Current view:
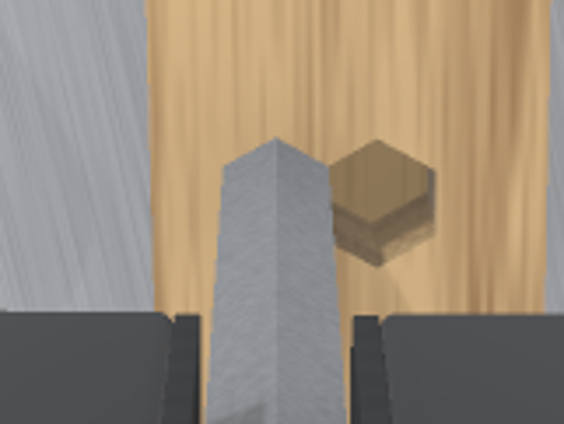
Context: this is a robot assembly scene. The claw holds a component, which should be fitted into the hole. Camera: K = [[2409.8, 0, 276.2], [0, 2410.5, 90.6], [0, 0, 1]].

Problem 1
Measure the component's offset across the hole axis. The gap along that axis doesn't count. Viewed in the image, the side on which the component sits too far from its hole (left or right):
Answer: Left
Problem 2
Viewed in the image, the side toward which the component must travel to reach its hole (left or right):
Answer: Right
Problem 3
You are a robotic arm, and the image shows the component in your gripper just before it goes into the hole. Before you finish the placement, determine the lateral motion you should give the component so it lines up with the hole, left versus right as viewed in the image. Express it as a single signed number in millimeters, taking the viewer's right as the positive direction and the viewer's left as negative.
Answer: +5.3 mm
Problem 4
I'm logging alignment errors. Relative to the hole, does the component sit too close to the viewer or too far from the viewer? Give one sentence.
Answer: It sits too close to the viewer.
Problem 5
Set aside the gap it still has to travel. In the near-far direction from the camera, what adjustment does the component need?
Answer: Move it farther from the camera.
